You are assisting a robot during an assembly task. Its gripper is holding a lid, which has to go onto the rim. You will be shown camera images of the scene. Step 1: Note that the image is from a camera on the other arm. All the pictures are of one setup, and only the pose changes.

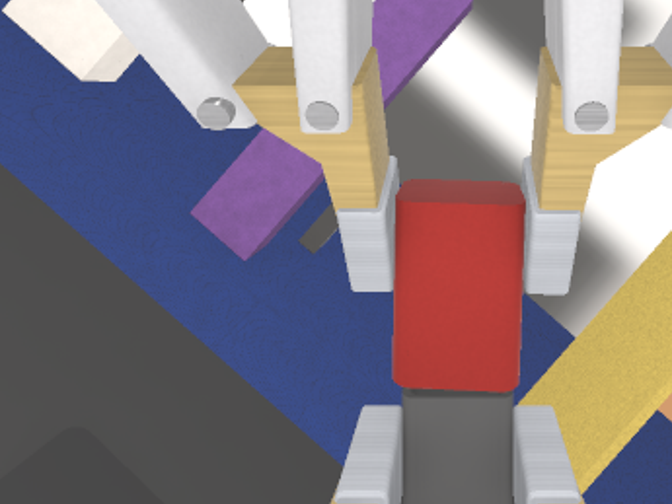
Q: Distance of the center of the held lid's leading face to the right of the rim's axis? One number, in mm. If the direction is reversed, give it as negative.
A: 0

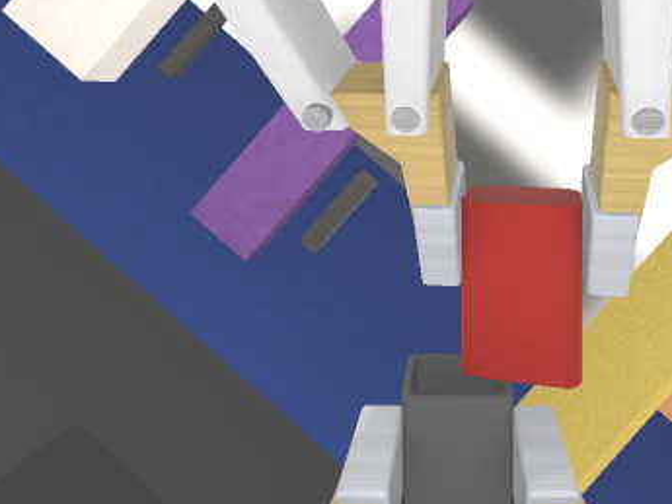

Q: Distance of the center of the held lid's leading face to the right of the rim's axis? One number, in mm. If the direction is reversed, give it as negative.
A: 13

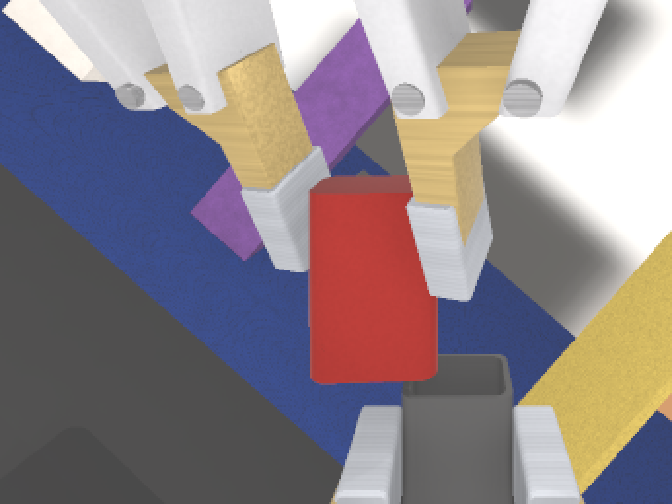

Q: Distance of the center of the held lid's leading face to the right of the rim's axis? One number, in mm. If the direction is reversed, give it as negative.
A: -16

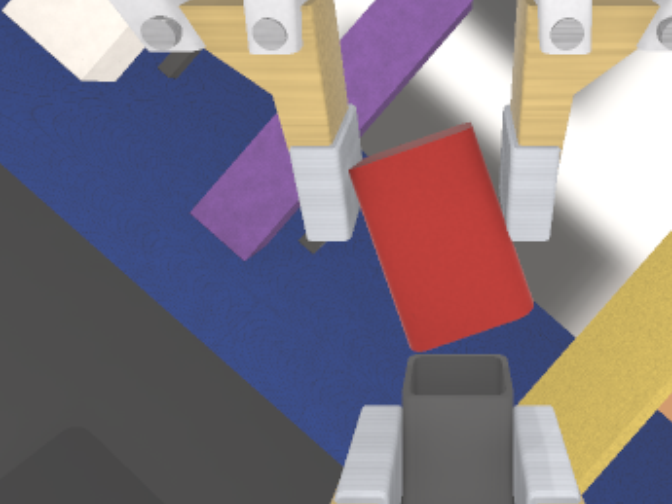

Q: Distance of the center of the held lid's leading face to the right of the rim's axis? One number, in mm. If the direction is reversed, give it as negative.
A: 3

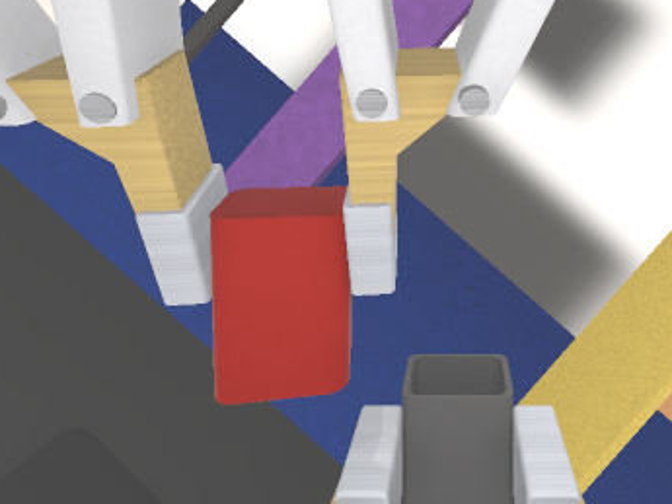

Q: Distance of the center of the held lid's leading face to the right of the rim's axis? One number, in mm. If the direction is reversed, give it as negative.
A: -33

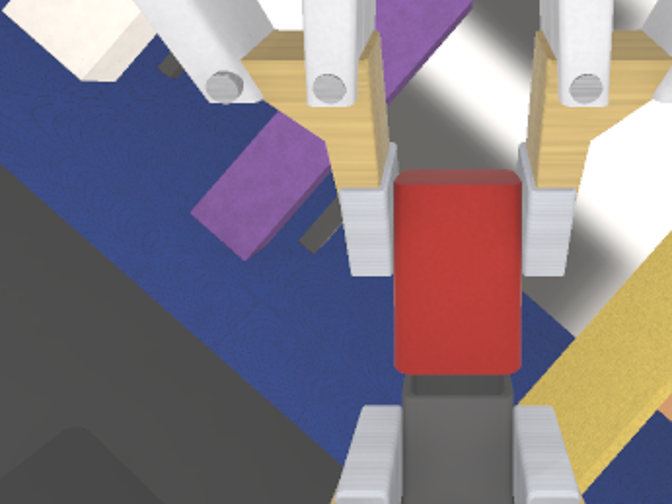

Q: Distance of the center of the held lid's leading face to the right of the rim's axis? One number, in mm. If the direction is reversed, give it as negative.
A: 0

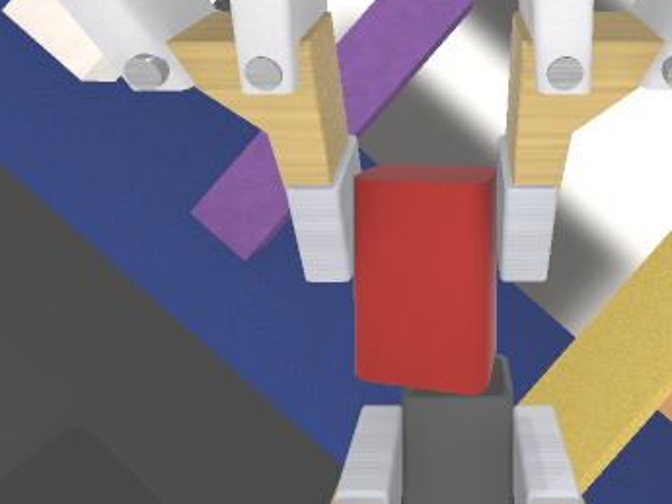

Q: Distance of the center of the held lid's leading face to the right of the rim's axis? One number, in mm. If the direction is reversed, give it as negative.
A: -6

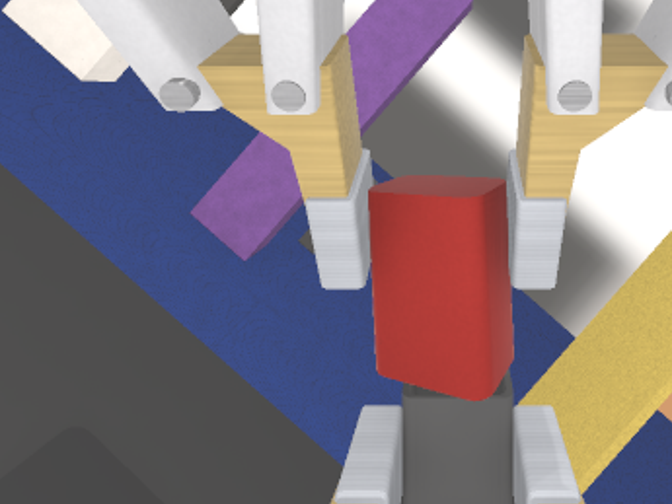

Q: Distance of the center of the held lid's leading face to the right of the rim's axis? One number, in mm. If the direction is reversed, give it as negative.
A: -2
